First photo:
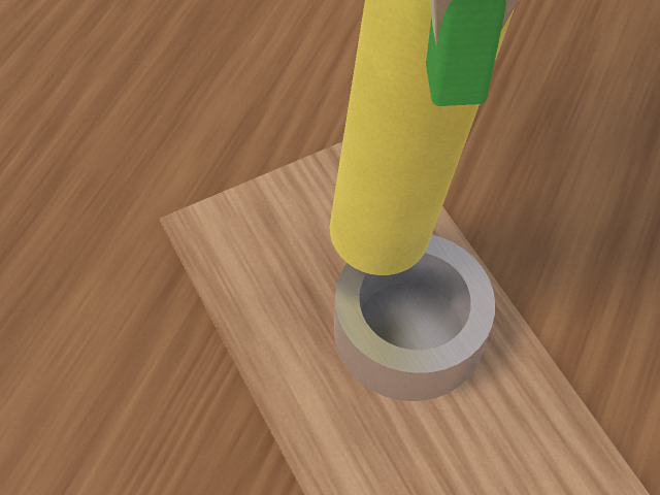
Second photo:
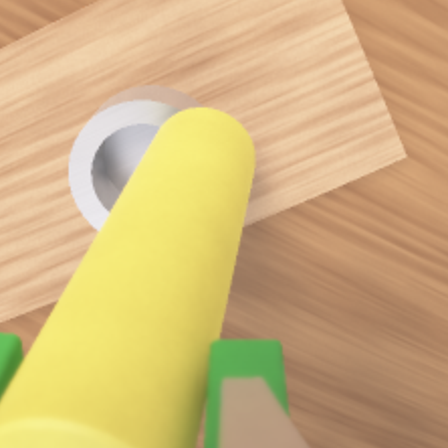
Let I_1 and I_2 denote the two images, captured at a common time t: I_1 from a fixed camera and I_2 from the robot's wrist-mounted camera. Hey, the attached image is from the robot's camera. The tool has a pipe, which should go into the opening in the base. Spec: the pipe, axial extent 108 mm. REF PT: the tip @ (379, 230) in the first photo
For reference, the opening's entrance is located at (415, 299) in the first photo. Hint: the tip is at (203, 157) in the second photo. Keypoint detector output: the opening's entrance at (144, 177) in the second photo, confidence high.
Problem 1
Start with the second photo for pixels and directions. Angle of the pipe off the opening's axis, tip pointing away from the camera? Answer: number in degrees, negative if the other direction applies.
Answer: -4

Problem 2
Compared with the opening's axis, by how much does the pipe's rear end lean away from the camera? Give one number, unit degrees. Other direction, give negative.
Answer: 4

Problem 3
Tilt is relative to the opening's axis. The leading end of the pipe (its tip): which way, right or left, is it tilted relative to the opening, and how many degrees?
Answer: Right, 3°

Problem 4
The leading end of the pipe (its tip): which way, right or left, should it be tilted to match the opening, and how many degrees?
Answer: Left, 3°

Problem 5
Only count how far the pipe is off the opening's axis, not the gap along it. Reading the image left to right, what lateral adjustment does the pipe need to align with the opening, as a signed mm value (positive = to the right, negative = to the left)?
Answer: -11.8 mm

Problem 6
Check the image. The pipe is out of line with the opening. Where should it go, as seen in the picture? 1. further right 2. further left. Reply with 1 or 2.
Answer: 2

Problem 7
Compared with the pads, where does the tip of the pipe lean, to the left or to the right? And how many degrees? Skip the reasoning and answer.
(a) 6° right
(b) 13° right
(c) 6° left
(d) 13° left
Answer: a

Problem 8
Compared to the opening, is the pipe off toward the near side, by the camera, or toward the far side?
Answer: Toward the near side, 11.8 mm.

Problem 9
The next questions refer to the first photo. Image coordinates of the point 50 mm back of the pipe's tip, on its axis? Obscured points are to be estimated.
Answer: (411, 106)

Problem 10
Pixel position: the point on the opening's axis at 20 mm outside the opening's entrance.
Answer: (423, 256)

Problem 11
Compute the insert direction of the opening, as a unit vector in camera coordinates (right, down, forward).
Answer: [-0.01, 0.52, 0.85]

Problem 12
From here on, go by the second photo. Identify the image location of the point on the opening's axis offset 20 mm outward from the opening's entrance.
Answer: (132, 206)

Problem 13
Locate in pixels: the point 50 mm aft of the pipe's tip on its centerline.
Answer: (163, 261)

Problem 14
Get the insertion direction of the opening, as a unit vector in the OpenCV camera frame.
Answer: [0.01, -0.21, 0.98]

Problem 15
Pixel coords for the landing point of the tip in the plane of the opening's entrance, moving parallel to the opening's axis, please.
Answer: (205, 147)

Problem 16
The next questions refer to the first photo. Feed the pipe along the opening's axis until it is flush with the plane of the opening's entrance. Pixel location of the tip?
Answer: (377, 247)
